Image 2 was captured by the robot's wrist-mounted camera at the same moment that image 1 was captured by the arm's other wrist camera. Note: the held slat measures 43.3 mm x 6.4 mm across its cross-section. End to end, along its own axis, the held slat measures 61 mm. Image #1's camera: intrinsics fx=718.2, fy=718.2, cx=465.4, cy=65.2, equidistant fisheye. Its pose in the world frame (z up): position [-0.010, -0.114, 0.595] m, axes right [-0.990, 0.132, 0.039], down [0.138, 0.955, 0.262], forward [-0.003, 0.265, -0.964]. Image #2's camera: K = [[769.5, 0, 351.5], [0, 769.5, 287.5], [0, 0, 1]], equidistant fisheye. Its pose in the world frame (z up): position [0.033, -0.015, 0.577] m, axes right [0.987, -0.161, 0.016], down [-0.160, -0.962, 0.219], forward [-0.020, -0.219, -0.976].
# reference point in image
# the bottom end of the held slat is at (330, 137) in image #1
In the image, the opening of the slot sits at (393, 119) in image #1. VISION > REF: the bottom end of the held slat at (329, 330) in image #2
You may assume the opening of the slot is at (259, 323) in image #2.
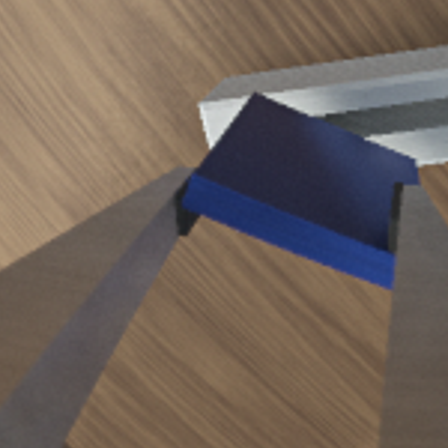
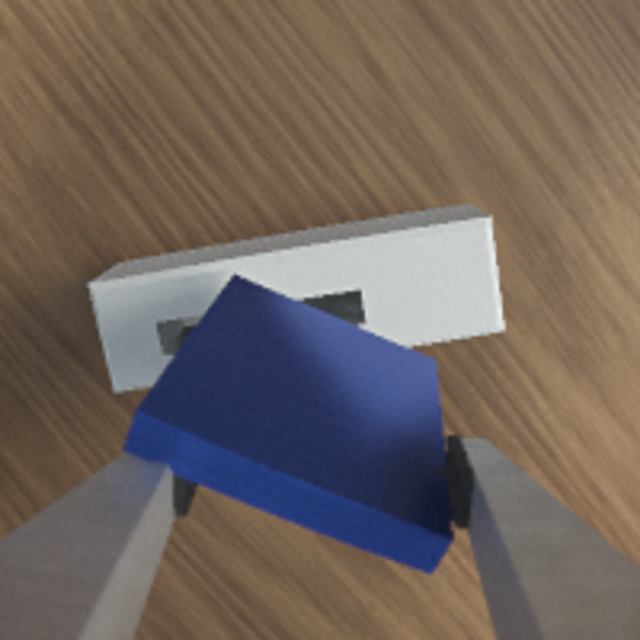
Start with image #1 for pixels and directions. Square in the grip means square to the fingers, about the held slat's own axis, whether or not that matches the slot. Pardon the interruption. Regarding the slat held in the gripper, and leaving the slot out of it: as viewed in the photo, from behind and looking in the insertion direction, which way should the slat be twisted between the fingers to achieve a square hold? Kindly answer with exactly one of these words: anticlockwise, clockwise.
anticlockwise
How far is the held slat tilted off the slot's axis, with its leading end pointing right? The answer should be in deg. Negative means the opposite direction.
-3
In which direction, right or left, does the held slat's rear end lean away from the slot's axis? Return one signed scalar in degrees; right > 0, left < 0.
+3
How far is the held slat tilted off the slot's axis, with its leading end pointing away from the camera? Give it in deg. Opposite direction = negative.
+6
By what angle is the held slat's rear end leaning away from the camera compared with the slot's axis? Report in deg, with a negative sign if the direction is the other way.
-6
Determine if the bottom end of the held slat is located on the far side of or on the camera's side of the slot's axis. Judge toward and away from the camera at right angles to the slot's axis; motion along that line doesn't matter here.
far side
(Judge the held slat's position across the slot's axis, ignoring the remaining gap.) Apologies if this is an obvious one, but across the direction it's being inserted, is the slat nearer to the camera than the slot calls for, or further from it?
further
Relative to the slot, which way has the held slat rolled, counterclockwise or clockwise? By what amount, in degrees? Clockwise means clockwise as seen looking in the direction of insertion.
clockwise, 33°
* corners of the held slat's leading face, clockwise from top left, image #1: (254, 91), (416, 158), (406, 181), (245, 114)
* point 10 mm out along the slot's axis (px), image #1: (391, 133)
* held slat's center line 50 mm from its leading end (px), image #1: (313, 215)
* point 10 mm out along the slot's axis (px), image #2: (254, 336)
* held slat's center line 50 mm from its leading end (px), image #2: (298, 456)
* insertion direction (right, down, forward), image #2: [-0.02, -0.22, 0.98]
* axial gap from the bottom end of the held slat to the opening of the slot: 10 mm
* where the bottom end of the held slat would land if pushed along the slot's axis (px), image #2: (329, 317)
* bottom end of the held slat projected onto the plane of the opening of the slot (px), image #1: (336, 123)
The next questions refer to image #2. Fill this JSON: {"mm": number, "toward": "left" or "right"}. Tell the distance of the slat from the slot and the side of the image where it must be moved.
{"mm": 14, "toward": "left"}
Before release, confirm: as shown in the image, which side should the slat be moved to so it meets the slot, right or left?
Left
